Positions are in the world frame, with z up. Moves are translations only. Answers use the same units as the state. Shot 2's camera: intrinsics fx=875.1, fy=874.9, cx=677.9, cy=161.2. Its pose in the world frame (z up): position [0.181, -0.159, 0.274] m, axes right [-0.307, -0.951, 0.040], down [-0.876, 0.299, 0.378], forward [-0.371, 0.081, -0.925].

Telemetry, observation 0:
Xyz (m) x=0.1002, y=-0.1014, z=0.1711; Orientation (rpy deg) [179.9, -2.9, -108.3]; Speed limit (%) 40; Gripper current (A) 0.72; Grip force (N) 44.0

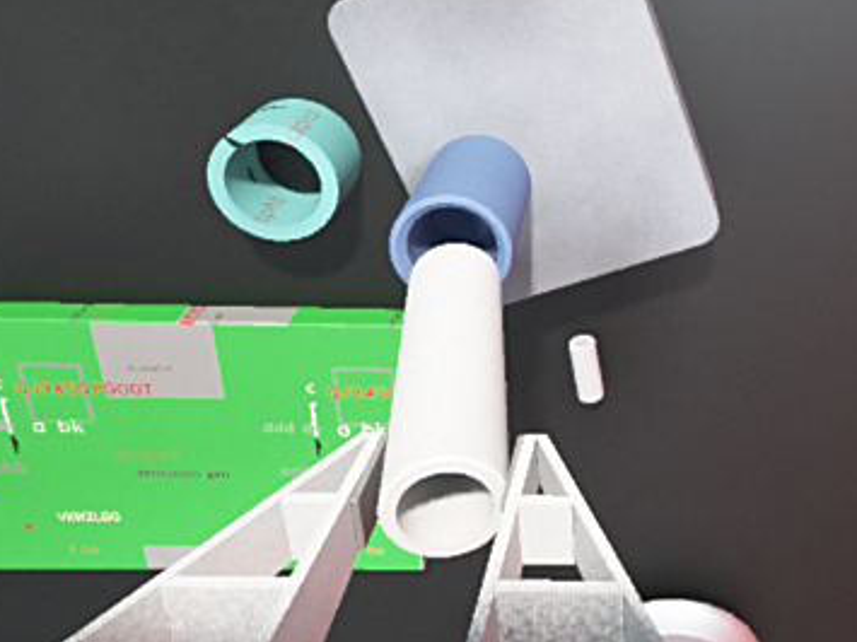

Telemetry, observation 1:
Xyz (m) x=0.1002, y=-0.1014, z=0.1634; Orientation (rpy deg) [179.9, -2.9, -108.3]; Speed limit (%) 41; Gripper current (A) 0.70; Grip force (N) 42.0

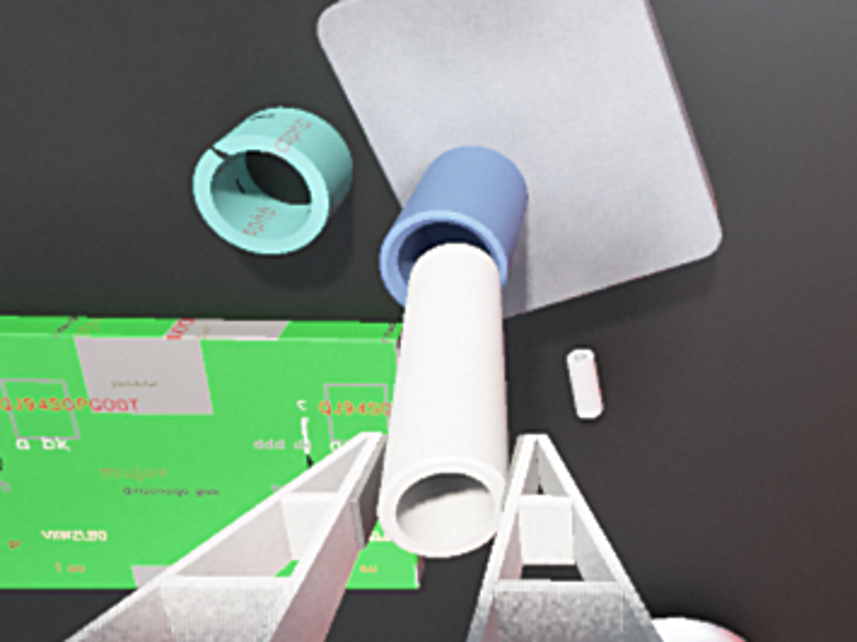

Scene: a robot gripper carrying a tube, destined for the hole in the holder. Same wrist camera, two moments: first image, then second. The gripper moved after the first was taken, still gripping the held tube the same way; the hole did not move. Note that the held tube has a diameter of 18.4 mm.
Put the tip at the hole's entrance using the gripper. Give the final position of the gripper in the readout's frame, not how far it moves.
x=0.1013, y=-0.0978, z=0.1567
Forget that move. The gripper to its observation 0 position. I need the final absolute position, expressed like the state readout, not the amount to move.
x=0.1002, y=-0.1014, z=0.1711
